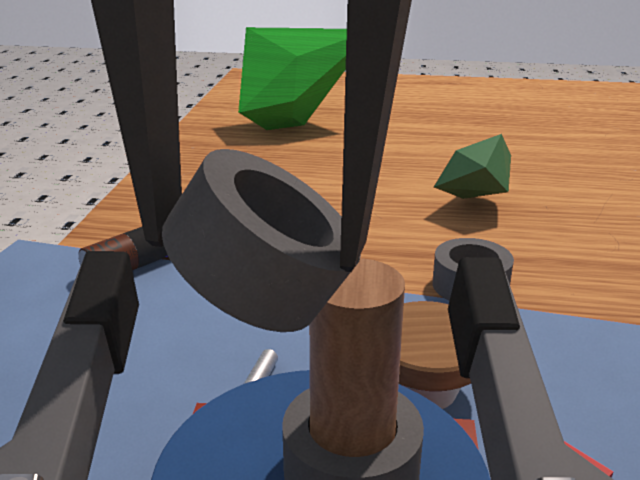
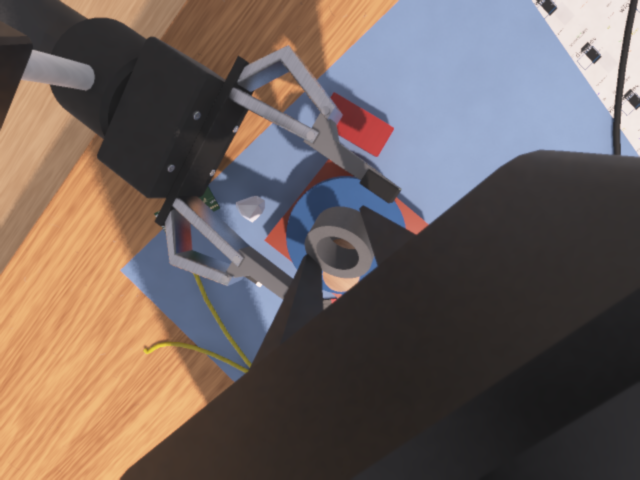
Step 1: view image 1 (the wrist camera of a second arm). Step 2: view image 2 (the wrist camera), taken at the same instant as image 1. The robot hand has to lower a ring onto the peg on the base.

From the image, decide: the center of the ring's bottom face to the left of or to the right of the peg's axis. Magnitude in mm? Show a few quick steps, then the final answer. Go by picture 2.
Leading end at x=346, y=233, peg at x=341, y=274
Gap along the axis ≈ 10.9 mm
Pushed straight on, it lands at x=346, y=228
Its miss has a component of 7.0 px to the right
Scale that way ≈ 1.76 px/mm
Offset = 7.0 / 1.76 = 4.0 mm
Answer: Right, 4.0 mm
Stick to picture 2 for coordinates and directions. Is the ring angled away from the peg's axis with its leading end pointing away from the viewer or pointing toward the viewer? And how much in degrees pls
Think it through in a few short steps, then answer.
Leading end at x=346, y=233
10 mm back along its center line: x=341, y=245
If it were straight, that would be at x=347, y=237
The difference has a component of 8.6 px away from the viewer
At about 1.91 px/mm, that's 8.6 / 1.91 = 4.5 mm
Its tail end leans asin(4.5 / 10) = 27° that way, so its leading end points toward the viewer
Answer: Toward, 27 degrees
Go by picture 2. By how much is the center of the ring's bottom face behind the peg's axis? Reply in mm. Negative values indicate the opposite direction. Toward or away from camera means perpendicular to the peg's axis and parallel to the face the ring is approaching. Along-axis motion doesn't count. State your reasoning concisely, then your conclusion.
Picture 2: leading end at x=346, y=233, peg at x=341, y=274
Picture 1: leading end at x=241, y=268, peg at x=356, y=281
Let g be the gap along the axis, d the offset away from picture 2's camera, and s the offset to the right in picture 2
s ≈ 3.9 mm
In picture 2 it looks -21.7 mm out along the axis: 0.33 g + 0.94 d - 0.03 s = -21.7
In picture 1 it looks 1.9 mm out along the axis: 0.85 g + 0.33 d + 0.4 s = 1.9
Solving: g = 10.8 mm, d = -26.7 mm
Answer: -26.7
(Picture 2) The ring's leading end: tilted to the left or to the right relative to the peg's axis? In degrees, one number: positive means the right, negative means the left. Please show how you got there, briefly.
Leading end at x=346, y=233
10 mm back along its center line: x=341, y=245
If it were straight, that would be at x=347, y=237
The difference has a component of 6.4 px to the left
At about 1.98 px/mm, that's 6.4 / 1.98 = 3.2 mm
Its tail end leans asin(3.2 / 10) = 19° that way, so its leading end points to the right
Answer: 19
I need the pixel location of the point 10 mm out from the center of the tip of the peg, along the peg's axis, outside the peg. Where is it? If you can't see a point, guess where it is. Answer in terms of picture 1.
x=357, y=242
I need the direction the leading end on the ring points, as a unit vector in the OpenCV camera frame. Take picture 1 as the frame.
[-0.55, 0.74, 0.39]
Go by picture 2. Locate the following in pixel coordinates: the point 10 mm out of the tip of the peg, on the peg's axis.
x=341, y=280
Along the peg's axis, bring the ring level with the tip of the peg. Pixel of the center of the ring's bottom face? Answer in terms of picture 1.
x=244, y=313
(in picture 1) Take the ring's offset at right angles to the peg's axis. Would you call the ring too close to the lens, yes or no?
Yes
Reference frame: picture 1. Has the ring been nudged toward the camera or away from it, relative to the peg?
Toward it
